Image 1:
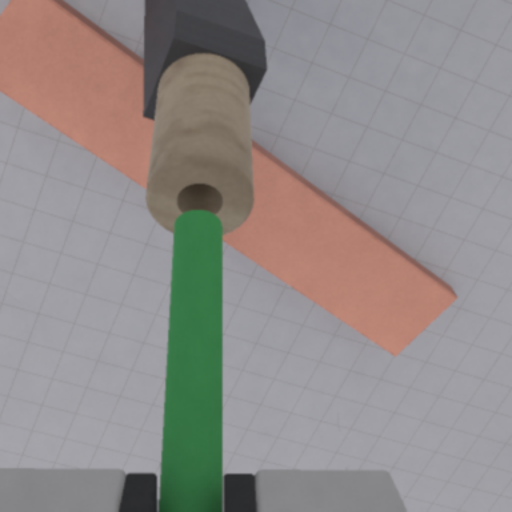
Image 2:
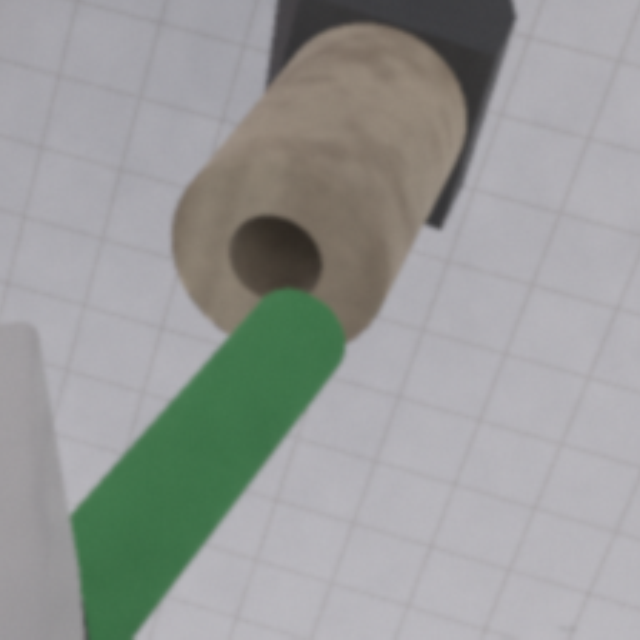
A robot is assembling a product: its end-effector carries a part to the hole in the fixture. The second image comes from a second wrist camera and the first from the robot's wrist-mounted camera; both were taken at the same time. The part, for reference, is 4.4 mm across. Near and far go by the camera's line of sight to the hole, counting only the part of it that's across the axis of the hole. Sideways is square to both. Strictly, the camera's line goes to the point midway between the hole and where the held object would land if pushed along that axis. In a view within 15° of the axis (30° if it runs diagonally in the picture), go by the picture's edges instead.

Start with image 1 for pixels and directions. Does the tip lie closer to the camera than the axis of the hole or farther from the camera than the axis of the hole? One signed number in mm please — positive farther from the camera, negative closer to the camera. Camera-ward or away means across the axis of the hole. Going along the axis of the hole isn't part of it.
-3
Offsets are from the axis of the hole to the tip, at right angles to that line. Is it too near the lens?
Yes
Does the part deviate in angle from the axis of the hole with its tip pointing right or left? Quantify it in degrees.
Left, 0.4 degrees
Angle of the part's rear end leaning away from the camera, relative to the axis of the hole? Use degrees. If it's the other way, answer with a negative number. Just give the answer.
6.4
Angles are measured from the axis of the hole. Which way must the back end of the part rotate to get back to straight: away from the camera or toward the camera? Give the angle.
Toward the camera, 6.4°
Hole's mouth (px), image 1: [199, 201]
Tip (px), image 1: [198, 226]
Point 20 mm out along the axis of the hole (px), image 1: [194, 356]
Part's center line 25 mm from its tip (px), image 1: [191, 491]
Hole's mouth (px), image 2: [274, 259]
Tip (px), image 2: [298, 334]
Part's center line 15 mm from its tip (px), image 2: [148, 516]
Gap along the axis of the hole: 7 mm
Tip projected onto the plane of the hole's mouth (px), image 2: [339, 262]
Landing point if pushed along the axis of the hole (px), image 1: [200, 176]
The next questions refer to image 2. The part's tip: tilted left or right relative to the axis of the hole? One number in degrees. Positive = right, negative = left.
5.2
